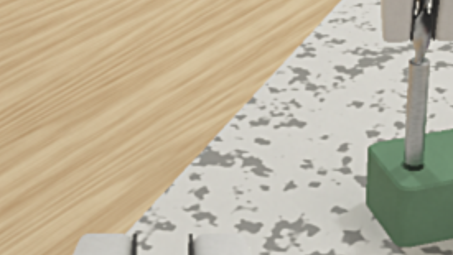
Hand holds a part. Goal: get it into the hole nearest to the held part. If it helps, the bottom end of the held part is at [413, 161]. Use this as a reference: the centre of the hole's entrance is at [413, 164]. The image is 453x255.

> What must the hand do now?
It's lined up and straight, so guide it straight in.
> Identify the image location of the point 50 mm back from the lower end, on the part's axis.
[421, 31]
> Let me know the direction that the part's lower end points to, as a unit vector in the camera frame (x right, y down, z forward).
[0.09, 0.85, 0.52]
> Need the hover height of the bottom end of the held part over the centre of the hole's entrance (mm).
1.4 mm
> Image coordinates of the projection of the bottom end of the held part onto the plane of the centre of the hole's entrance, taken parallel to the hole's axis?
[413, 165]
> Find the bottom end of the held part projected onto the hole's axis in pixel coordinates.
[413, 161]
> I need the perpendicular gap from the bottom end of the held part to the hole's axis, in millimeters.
0.1 mm
